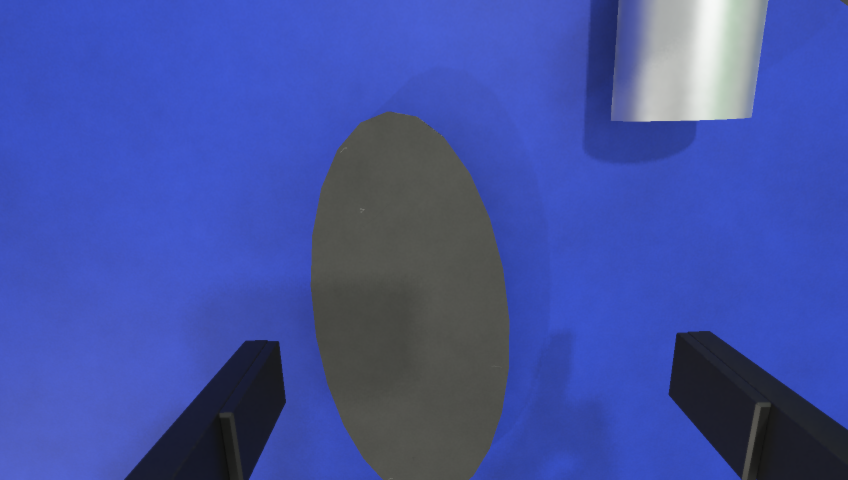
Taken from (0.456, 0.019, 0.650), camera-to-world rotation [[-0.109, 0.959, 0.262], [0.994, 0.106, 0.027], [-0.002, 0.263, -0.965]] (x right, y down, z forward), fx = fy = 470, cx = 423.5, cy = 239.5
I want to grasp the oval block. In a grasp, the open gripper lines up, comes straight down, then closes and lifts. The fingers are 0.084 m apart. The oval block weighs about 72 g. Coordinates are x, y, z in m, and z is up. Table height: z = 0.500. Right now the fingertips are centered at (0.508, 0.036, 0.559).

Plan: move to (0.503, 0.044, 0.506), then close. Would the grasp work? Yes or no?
No

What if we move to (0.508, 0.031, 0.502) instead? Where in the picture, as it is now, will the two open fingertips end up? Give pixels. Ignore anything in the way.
(318, 278) and (569, 272)

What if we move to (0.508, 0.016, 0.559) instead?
(193, 362) and (582, 354)

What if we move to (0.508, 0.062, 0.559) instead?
(405, 383) and (791, 375)

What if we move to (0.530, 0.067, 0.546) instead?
(417, 431) and (742, 425)
